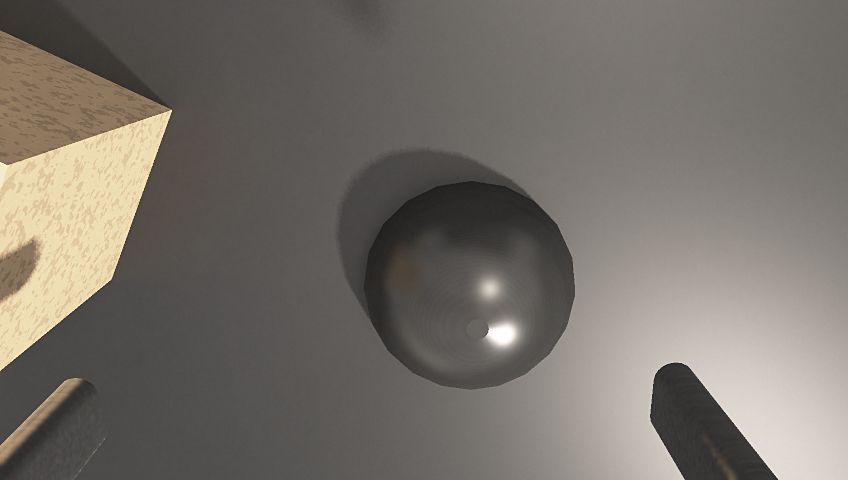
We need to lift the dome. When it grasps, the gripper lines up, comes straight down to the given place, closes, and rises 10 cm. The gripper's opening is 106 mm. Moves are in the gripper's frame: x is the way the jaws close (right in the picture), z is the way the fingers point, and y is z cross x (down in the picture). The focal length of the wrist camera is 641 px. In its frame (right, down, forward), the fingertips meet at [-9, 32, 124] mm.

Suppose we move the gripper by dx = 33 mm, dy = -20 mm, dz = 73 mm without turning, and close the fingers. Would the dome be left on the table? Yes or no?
Yes

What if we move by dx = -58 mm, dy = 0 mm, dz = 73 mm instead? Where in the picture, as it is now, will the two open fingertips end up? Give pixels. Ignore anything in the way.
[25, 278] and [377, 269]

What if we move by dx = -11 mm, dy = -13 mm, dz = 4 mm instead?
[40, 343] and [591, 328]
